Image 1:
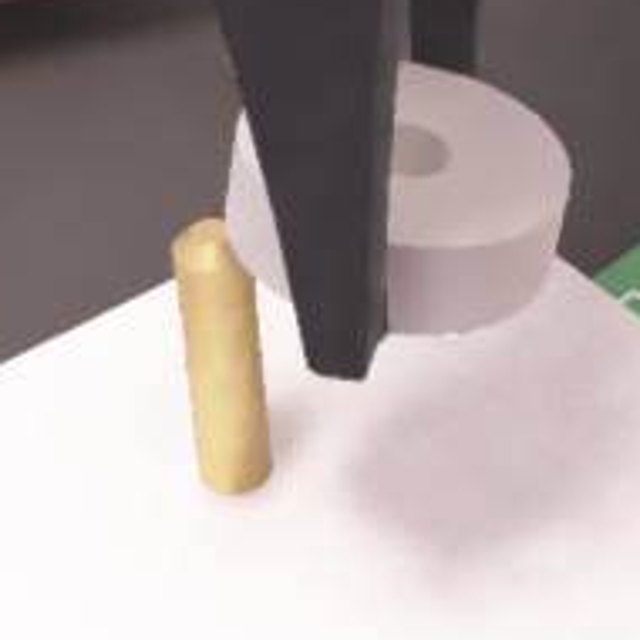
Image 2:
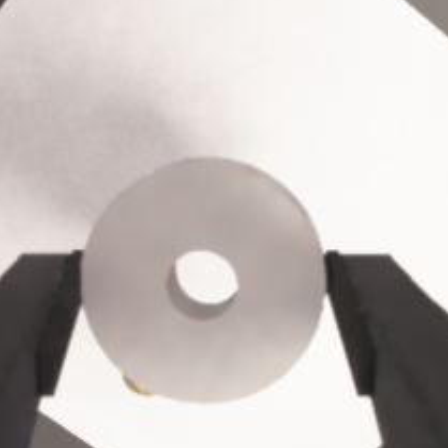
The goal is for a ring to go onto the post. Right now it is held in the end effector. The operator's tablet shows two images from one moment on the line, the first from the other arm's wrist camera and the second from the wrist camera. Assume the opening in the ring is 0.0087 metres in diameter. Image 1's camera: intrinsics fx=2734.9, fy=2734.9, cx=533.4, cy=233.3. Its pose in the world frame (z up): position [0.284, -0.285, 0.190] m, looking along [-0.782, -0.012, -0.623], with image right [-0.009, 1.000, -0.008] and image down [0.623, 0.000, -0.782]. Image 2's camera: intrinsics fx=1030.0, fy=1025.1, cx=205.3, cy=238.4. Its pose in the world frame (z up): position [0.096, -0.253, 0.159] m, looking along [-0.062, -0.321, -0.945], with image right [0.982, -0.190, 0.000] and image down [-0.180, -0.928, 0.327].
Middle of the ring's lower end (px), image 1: (389, 237)
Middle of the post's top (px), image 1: (210, 231)
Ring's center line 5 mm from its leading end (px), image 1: (397, 193)
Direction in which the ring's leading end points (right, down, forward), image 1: [-0.18, 0.81, 0.56]
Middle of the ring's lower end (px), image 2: (209, 270)
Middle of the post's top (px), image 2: (147, 378)
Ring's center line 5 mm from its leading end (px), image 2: (205, 278)
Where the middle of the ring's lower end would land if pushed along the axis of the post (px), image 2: (209, 246)
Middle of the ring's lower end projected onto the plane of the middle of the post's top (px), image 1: (393, 316)
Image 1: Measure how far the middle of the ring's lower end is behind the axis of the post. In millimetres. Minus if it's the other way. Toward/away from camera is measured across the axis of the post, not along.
-15.1
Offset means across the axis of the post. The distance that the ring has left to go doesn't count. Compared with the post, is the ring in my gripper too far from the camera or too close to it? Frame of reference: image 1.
It's too close to the camera.
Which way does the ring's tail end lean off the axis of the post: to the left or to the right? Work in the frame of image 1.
Right
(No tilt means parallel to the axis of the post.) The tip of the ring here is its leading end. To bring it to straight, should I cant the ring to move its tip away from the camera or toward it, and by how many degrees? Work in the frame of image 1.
Tip away from the camera, 2.8°
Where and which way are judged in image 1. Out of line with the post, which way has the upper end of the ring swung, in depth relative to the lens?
Away from the lens
